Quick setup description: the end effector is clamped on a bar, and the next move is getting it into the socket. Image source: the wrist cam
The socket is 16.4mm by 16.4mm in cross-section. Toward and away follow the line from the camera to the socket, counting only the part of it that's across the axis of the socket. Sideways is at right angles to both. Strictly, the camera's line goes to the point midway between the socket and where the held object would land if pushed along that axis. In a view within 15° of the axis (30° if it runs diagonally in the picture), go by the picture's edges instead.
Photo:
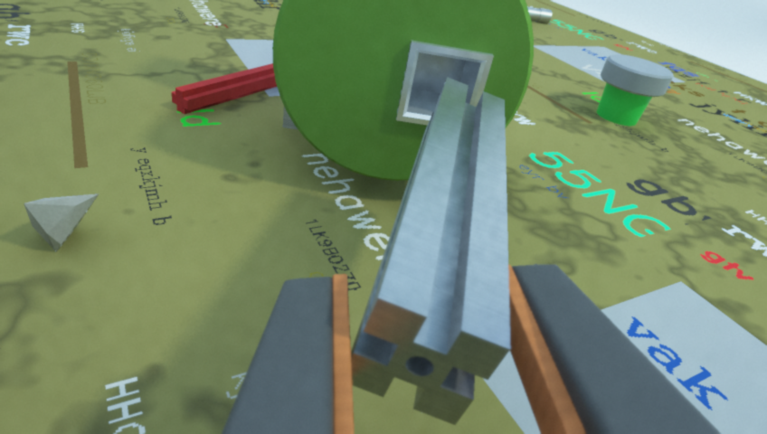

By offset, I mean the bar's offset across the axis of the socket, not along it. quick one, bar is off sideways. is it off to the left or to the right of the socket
to the right
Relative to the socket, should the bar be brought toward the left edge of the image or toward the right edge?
It should be brought toward the left edge.
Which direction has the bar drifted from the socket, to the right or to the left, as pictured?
It has drifted to the right.
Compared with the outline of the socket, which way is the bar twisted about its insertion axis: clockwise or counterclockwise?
It's twisted clockwise.
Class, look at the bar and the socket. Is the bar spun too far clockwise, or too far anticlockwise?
clockwise
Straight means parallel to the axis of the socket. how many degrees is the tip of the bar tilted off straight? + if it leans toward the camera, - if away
-6°
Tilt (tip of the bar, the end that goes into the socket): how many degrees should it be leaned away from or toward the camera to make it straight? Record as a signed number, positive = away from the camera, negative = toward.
-6°
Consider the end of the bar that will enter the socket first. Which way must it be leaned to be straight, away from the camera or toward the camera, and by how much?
Toward the camera, 6°
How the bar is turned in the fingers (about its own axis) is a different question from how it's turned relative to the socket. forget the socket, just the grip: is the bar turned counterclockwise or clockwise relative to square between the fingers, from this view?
clockwise
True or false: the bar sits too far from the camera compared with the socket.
True
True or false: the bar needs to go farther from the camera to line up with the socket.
False
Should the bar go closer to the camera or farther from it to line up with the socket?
Closer
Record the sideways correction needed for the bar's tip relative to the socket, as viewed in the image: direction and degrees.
Left, 10°
